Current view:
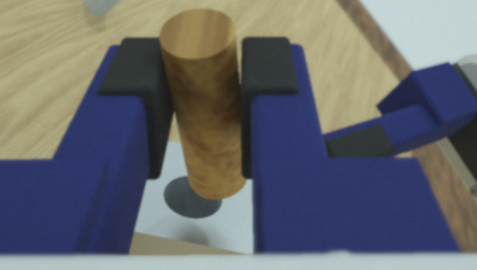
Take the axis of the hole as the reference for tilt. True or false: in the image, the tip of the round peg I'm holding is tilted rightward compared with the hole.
True
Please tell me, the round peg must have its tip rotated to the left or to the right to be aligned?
To the left.
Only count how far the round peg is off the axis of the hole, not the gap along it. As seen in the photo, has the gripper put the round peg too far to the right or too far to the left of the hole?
It has put it too far to the right.
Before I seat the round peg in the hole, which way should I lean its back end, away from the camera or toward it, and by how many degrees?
Away from the camera, by 14 degrees.
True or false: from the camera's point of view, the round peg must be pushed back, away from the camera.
True
